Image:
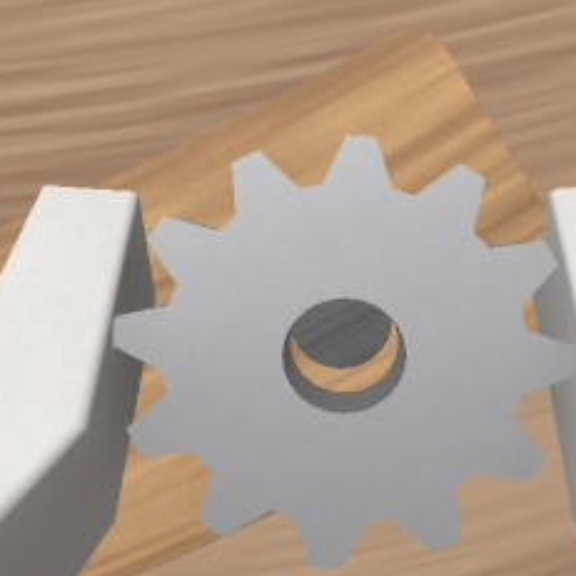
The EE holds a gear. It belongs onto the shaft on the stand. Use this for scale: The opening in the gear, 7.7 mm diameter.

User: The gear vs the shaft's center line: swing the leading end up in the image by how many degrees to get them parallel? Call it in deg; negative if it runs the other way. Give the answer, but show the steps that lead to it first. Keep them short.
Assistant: Leading end at (344,342)
10 mm back along its center line: (344,355)
If it were straight, that would be at (359,354)
The difference has a component of 0.1 px down in the image
At about 14.89 px/mm, that's 0.1 / 14.89 = 0.0 mm
Its back end leans asin(0.0 / 10) = 0° that way
Answer: 0

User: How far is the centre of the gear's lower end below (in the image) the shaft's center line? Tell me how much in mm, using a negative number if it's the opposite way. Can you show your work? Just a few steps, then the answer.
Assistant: Leading end at (344,342), shaft at (341,320)
Gap along the axis ≈ 1.5 mm
Pushed straight on, it lands at (342,340)
Its miss has a component of 19.5 px down in the image
Scale that way ≈ 12.85 px/mm
Offset = 19.5 / 12.85 = 1.5 mm
Answer: +1.5

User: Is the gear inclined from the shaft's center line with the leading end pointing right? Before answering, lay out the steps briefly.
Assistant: Leading end at (344,342)
10 mm back along its center line: (344,355)
If it were straight, that would be at (359,354)
The difference has a component of 14.7 px left
At about 15.93 px/mm, that's 14.7 / 15.93 = 0.9 mm
Its back end leans asin(0.9 / 10) = 5° that way, so its leading end points right
Answer: Yes

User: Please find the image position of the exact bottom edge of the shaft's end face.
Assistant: (341,368)

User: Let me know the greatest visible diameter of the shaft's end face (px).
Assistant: 102

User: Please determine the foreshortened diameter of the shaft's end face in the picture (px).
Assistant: 95

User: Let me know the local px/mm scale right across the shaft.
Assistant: 13.7

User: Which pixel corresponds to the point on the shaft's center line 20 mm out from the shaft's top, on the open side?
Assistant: (374,343)

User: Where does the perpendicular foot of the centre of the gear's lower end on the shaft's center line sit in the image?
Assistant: (343,322)

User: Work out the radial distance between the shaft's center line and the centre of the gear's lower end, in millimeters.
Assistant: 1.5
